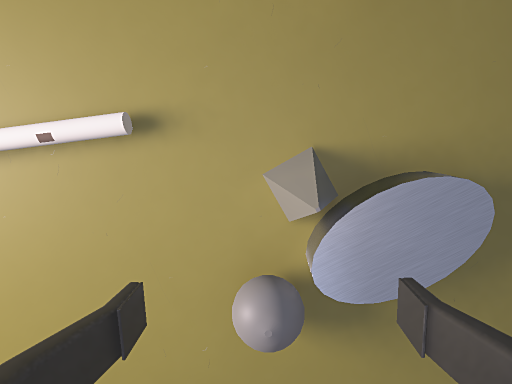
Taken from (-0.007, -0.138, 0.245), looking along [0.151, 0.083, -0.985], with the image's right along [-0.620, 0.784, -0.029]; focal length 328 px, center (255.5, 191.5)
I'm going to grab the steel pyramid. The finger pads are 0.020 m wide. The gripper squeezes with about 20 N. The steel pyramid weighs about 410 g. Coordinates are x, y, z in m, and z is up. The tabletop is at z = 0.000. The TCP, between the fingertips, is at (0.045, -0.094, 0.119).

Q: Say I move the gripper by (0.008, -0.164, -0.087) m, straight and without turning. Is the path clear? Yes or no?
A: Yes
